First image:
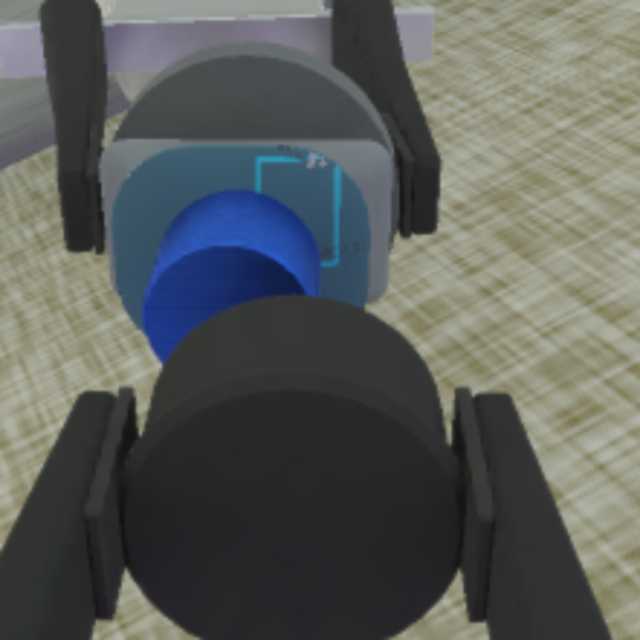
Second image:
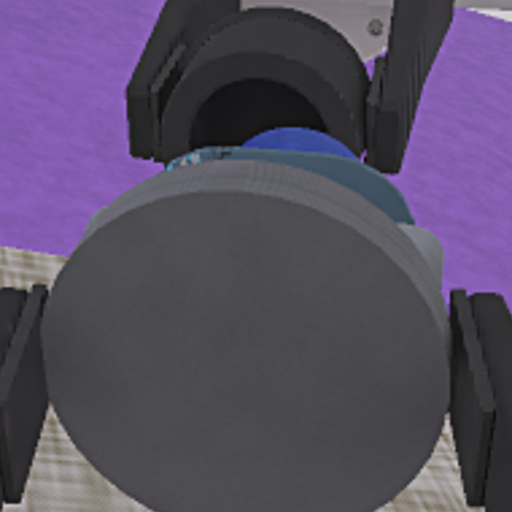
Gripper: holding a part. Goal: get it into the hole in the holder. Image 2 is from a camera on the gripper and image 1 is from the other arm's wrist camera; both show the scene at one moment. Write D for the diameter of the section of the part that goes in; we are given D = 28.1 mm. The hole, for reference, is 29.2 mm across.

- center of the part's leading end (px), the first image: (229, 324)
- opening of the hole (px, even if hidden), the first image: (295, 426)
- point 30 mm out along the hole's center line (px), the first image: (299, 328)
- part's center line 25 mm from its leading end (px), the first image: (241, 258)
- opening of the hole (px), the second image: (258, 150)
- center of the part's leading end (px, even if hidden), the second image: (297, 197)
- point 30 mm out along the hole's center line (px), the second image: (234, 215)
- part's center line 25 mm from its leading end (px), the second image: (277, 263)
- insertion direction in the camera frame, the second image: [0.12, -0.54, 0.84]
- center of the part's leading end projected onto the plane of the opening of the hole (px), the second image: (312, 141)
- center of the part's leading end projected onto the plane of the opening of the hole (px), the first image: (217, 410)

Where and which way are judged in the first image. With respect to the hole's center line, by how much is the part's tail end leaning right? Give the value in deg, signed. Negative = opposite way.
1

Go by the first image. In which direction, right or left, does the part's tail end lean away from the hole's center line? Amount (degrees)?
1 degree right

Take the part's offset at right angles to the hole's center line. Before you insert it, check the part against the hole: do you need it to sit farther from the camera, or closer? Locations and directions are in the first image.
Farther

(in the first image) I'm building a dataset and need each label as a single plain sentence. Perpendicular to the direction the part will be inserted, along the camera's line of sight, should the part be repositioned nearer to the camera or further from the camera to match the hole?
It should be repositioned further from the camera.

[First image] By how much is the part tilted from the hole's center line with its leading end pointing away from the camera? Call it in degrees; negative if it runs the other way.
0

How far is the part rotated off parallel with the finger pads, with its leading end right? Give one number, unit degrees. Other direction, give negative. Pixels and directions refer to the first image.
-8
